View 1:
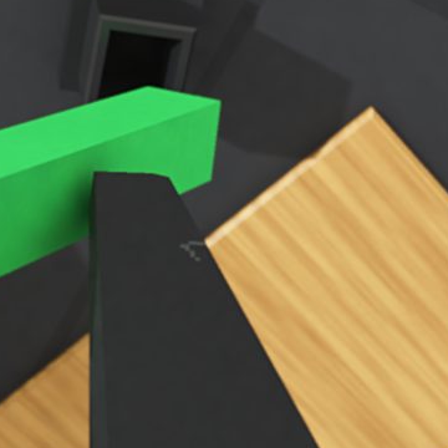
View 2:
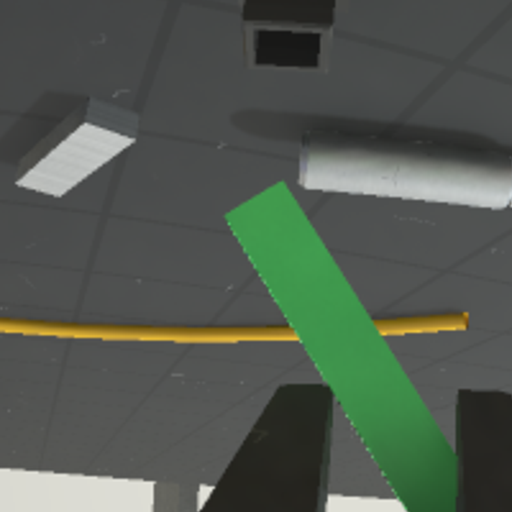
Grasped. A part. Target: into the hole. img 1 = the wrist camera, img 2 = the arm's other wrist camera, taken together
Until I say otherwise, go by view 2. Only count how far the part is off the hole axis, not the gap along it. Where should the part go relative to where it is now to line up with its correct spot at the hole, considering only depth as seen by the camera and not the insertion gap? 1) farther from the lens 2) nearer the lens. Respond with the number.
2
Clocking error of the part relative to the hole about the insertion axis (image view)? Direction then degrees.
CCW 6.4 deg
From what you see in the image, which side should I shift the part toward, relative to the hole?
The right
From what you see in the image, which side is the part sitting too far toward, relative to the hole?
The left
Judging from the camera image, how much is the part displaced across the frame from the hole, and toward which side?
1.6 mm toward the left
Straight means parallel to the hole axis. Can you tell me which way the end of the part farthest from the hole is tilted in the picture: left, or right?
Right
